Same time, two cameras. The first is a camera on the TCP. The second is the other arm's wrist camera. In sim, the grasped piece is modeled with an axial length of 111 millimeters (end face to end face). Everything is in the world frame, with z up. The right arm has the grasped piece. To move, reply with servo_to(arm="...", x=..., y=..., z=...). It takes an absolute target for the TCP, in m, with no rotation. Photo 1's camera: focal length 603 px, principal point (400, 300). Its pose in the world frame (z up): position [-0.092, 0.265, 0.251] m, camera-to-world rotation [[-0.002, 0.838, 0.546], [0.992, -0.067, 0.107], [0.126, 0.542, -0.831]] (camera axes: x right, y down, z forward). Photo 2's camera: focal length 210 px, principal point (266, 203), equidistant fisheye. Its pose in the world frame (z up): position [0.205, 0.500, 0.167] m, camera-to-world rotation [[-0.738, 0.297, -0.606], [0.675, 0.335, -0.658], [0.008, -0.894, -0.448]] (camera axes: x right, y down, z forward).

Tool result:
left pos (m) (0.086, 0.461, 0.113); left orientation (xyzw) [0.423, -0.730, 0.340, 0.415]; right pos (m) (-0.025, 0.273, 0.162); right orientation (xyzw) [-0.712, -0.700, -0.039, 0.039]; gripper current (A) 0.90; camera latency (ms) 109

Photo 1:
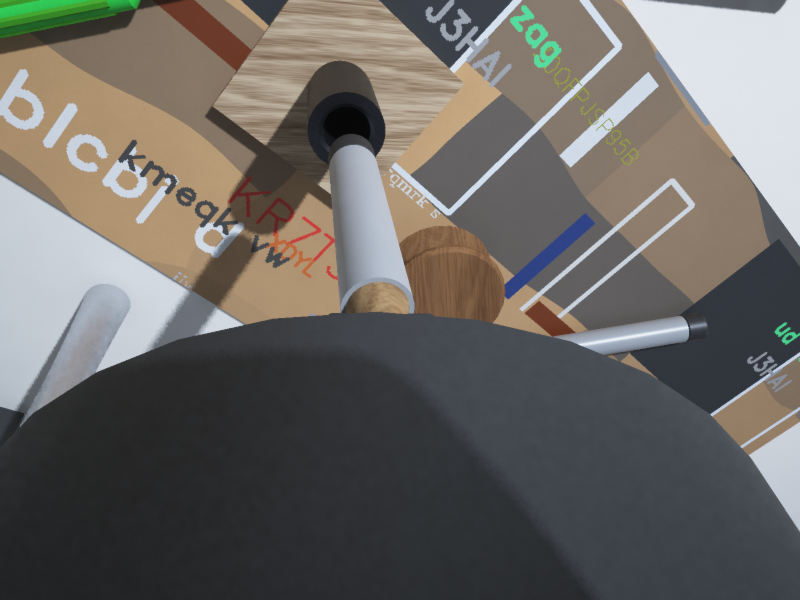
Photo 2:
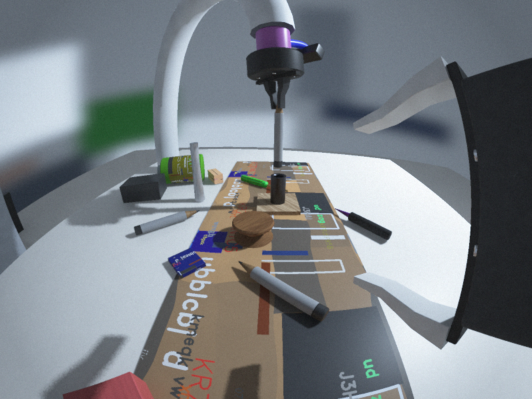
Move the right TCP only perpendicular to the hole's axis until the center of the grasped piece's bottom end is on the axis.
servo_to(arm="right", x=-0.027, y=0.273, z=0.162)
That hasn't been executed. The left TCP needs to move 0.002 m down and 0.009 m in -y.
servo_to(arm="left", x=0.086, y=0.452, z=0.111)
